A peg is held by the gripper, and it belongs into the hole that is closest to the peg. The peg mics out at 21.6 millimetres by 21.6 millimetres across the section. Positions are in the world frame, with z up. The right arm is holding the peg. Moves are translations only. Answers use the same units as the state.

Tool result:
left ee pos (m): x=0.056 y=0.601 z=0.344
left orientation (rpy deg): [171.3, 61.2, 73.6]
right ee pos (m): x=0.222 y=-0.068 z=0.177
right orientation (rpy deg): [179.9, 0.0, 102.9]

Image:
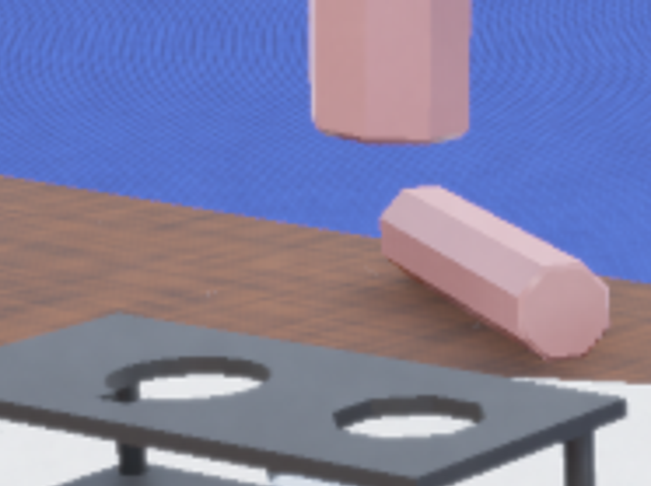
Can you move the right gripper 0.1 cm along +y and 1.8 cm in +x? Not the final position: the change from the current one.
x=0.018 y=0.001 z=0.000
